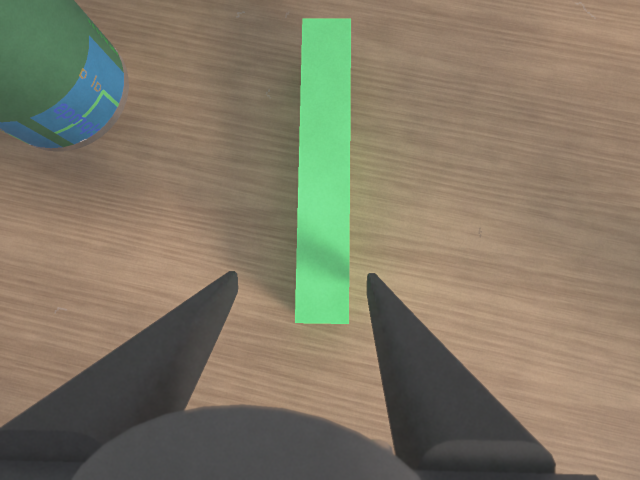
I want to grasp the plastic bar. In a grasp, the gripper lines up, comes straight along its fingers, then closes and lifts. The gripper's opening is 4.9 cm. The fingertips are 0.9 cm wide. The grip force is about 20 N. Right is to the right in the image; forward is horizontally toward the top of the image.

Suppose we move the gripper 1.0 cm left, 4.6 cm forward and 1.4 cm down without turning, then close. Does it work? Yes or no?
No

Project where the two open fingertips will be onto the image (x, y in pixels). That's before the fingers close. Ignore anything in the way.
[225, 175] and [338, 176]

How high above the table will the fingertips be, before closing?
2.2 cm

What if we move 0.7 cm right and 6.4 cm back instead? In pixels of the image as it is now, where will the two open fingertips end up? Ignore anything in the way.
[252, 459] and [389, 463]
